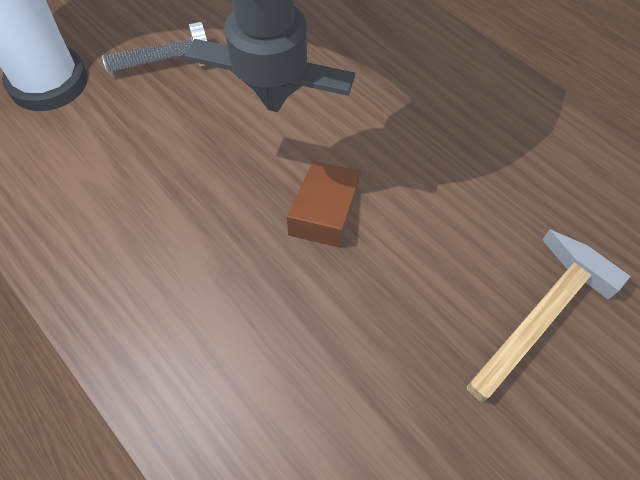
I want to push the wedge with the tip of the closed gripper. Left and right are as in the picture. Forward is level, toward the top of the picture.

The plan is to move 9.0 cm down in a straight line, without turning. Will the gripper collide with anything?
No.
